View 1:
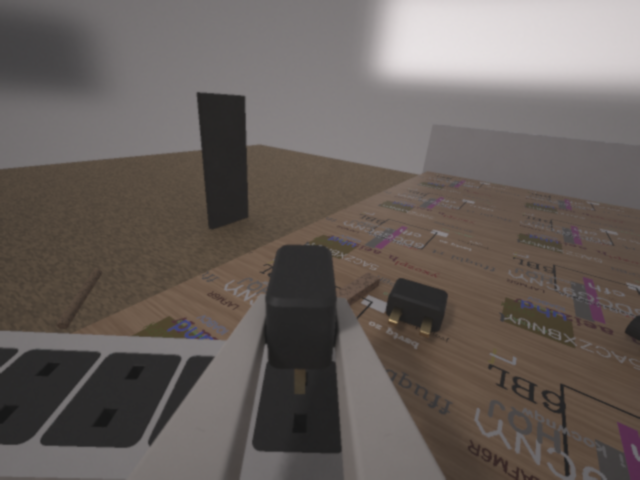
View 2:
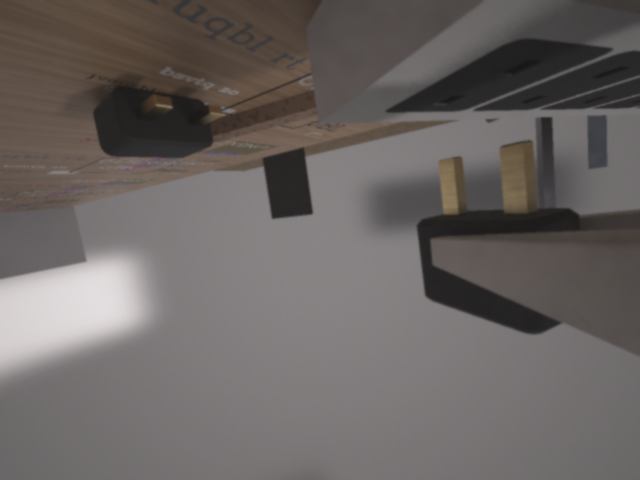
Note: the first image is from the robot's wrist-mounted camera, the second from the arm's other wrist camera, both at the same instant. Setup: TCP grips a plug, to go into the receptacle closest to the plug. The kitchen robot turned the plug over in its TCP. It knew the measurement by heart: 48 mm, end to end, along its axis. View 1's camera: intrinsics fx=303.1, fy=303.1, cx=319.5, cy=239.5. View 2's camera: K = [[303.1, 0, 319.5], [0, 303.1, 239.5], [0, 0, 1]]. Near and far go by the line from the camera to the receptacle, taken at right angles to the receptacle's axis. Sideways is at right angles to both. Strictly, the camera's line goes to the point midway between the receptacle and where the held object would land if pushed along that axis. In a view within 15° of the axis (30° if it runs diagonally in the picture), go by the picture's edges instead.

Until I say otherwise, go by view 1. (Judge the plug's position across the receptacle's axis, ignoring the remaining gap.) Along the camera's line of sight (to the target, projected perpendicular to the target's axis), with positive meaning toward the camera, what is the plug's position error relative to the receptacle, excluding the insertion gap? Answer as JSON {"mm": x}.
{"mm": -2.6}

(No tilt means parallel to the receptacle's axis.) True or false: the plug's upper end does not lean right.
true

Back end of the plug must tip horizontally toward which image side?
Right

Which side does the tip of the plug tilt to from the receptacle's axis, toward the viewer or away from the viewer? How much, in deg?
0°

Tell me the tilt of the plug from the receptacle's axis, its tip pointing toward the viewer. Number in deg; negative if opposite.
0

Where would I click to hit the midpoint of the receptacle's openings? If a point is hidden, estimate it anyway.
(301, 398)

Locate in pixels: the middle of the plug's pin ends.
(301, 365)

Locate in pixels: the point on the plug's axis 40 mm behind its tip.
(302, 286)

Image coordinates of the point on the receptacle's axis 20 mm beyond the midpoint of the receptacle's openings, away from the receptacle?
(303, 365)

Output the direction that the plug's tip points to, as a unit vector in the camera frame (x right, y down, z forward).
[-0.04, 0.91, 0.42]

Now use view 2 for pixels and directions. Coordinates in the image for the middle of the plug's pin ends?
(479, 151)

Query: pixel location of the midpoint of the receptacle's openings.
(480, 86)

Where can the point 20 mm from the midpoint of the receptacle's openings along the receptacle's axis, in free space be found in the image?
(485, 159)

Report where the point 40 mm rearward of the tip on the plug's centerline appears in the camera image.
(490, 281)

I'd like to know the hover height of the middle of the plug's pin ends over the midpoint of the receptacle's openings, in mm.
17.3 mm

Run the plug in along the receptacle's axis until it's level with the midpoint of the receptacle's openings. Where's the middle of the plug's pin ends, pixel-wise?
(474, 90)

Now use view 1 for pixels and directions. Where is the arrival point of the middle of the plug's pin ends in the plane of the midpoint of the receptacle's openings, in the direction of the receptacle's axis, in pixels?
(299, 393)

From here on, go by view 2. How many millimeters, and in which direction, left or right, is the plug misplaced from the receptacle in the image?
1.5 mm, left

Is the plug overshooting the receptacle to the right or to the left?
left

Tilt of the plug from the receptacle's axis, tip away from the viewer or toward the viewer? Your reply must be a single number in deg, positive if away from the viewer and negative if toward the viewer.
-1

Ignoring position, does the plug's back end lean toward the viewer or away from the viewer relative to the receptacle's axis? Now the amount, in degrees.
away, 1°
